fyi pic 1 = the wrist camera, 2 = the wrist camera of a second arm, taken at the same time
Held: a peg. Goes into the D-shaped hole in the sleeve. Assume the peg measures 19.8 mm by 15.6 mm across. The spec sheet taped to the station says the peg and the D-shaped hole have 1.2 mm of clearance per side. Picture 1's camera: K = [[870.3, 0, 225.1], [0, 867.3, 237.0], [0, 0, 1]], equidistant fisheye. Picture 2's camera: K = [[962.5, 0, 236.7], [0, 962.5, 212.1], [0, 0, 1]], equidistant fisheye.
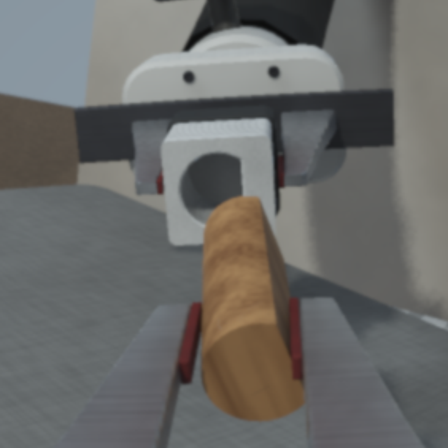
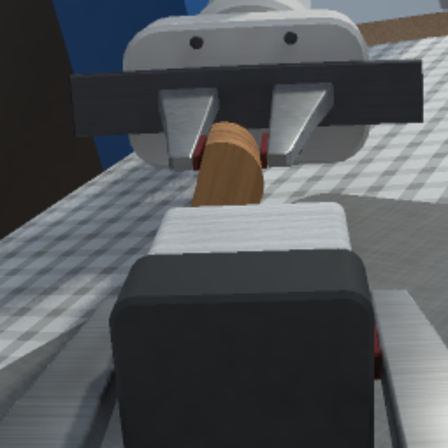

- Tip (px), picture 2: (221, 184)
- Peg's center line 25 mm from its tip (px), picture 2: (223, 170)
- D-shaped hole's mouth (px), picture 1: (218, 191)
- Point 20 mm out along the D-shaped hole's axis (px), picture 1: (214, 210)
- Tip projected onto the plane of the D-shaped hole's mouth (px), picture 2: (198, 271)
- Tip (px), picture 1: (247, 237)
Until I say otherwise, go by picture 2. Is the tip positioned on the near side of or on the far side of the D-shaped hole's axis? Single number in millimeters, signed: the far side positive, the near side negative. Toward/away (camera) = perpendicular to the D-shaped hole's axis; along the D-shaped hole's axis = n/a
-1.6
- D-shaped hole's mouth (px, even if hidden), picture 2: (257, 290)
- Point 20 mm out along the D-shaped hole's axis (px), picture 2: (261, 252)
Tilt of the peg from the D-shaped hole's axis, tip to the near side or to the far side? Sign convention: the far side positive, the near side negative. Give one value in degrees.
-8
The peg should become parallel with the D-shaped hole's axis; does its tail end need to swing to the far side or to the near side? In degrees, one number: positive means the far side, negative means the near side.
-8
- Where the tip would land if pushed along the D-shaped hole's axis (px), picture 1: (253, 176)
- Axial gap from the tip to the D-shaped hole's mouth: 56.3 mm
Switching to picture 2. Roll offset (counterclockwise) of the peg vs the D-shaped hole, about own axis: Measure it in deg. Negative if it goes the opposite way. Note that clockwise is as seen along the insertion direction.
+17
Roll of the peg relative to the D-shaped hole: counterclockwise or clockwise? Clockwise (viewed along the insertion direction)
Counterclockwise
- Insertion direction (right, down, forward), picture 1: [0.05, -0.31, 0.95]
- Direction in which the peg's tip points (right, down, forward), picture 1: [-0.02, -0.42, 0.91]
